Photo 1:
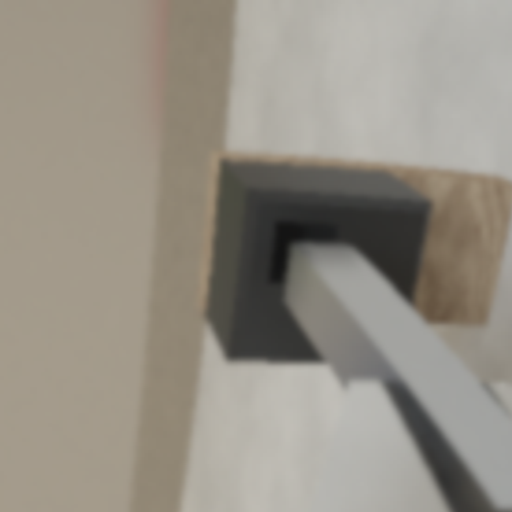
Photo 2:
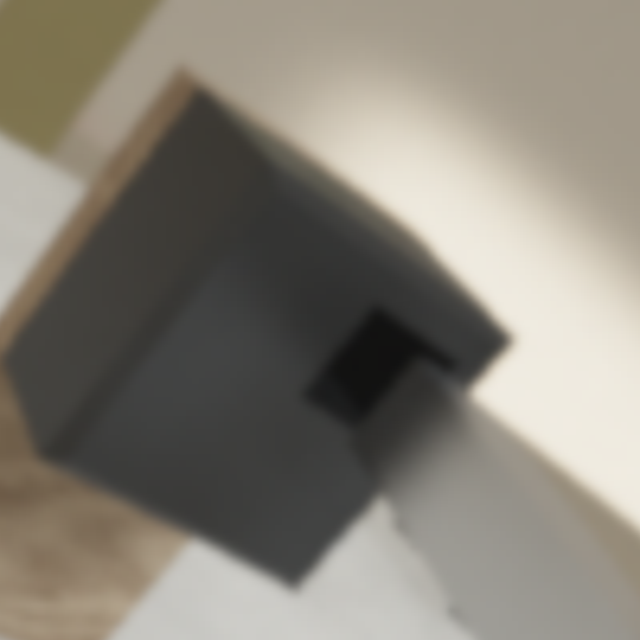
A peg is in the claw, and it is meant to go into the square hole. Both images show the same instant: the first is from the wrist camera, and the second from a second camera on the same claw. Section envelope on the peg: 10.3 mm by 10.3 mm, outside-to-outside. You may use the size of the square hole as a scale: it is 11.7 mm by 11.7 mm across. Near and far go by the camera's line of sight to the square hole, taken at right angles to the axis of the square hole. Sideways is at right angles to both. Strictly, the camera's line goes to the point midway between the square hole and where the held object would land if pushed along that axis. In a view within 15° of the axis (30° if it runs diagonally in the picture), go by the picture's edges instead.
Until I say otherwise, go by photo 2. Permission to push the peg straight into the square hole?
Yes. It's lined up and straight, so slide it straight in.
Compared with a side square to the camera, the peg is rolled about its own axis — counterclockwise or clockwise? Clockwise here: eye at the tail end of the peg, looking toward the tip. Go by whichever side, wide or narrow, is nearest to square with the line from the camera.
counterclockwise
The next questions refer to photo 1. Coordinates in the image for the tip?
(317, 273)
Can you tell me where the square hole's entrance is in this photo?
(303, 254)
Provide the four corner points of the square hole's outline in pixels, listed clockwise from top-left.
(275, 220), (338, 224), (329, 285), (267, 283)
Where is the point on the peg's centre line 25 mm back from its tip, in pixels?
(371, 339)
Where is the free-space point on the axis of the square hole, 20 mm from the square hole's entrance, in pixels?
(341, 298)
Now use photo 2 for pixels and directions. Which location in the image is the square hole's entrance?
(380, 378)
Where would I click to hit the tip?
(421, 426)
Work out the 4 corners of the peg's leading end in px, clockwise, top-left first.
(419, 357), (494, 410), (422, 491), (346, 442)
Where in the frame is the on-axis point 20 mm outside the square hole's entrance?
(465, 494)
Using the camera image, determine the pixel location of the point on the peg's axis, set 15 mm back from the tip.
(489, 520)
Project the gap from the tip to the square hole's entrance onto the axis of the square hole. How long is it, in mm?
9 mm
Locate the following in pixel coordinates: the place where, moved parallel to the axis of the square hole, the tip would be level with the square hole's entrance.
(383, 375)
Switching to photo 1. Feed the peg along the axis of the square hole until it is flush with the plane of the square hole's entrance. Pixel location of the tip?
(300, 253)
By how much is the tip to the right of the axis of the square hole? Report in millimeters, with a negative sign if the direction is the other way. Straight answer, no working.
0
